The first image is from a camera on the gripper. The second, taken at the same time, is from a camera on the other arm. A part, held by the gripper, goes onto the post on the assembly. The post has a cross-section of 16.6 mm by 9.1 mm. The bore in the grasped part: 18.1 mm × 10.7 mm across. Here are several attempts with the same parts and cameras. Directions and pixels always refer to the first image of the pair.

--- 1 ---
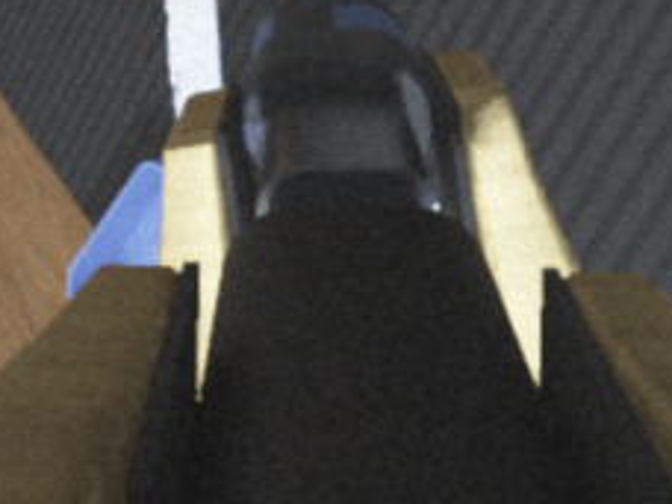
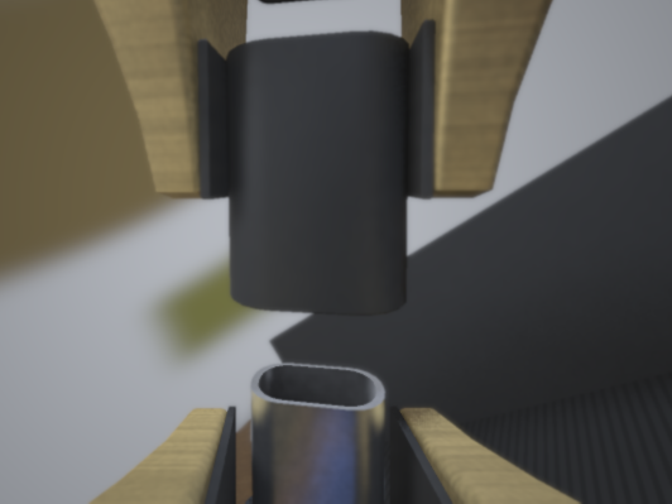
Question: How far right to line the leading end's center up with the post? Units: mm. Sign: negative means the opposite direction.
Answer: 0
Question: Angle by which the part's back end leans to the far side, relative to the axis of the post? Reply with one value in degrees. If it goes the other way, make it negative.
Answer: 0
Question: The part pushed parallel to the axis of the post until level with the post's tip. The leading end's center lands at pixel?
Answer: (347, 214)

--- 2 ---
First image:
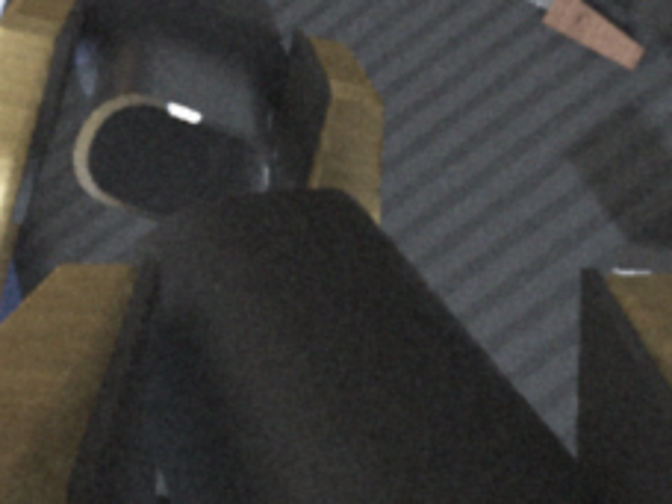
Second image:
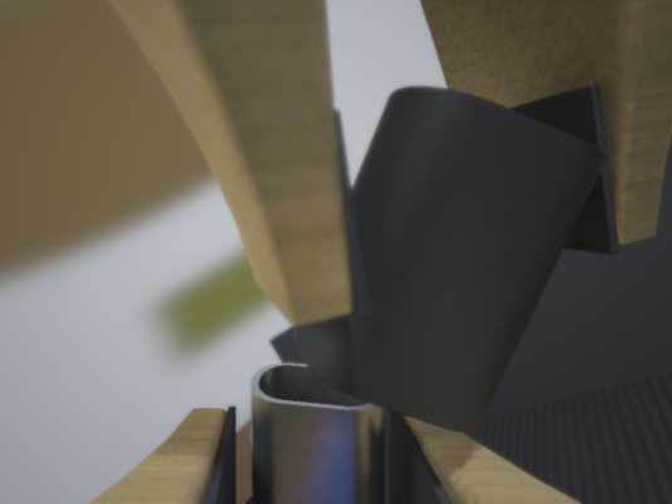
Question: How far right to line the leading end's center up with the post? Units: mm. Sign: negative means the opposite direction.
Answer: -5
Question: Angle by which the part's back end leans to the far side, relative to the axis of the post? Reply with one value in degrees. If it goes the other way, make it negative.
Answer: 9
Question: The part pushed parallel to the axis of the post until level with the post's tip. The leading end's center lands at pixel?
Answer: (245, 241)
